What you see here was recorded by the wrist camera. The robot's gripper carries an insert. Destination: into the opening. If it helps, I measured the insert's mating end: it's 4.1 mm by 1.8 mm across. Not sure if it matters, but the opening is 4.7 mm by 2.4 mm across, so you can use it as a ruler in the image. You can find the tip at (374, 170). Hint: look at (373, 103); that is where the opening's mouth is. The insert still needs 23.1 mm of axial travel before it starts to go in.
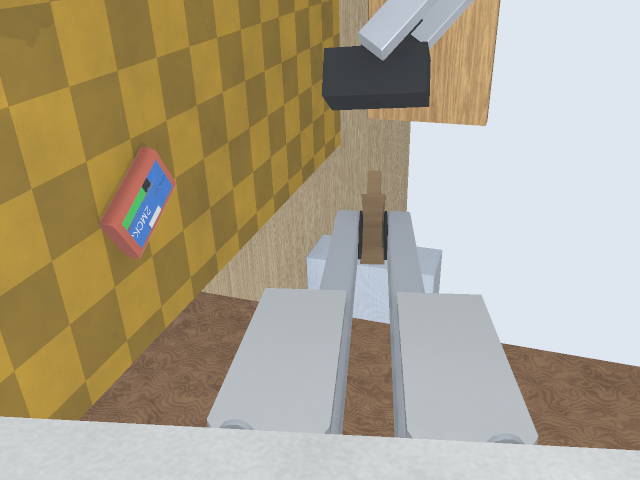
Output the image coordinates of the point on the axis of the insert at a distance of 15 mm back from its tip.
(373, 217)
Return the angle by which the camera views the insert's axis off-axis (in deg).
81
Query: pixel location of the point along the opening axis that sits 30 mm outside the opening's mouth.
(370, 193)
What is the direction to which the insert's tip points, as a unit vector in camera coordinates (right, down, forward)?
[0.03, -1.00, 0.03]
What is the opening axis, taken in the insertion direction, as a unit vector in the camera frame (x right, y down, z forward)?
[0.05, -0.99, 0.10]
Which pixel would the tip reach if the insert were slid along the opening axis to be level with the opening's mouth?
(377, 100)
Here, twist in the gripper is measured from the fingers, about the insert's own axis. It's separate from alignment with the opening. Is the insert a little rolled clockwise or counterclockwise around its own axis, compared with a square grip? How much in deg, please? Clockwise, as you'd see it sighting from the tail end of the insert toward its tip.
Unclear from this view: probably between 2° clockwise and 34° counterclockwise. I'd look again from closer, or from another side.
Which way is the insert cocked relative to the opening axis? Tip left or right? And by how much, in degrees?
1° left
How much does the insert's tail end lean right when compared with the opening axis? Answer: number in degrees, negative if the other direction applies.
1
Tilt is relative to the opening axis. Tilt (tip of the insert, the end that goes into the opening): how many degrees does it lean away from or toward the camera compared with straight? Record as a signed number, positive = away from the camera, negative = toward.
-4°
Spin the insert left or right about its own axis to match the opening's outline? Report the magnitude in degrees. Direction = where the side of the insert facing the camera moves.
Hard to tell from this view: somewhere between 15° left and 22° right. A closer look or another angle would help.
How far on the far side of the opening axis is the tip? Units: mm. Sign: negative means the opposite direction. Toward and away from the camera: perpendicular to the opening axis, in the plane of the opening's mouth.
-3.3
